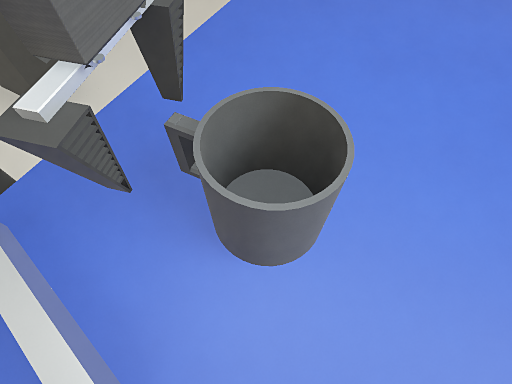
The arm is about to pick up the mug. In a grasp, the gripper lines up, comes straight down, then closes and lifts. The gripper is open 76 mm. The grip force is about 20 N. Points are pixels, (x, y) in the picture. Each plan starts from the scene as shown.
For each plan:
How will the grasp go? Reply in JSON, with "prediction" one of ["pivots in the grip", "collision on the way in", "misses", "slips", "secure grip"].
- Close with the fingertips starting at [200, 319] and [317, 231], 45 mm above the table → {"prediction": "collision on the way in"}
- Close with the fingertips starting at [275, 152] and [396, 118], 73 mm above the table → {"prediction": "secure grip"}
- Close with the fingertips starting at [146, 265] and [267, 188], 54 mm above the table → {"prediction": "secure grip"}
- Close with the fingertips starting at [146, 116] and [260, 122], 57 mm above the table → {"prediction": "collision on the way in"}
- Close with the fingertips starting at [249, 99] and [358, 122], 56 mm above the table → {"prediction": "misses"}
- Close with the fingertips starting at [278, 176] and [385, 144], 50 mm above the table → {"prediction": "secure grip"}
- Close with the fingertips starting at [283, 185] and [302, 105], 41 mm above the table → {"prediction": "secure grip"}
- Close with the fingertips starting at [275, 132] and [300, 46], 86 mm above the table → {"prediction": "misses"}
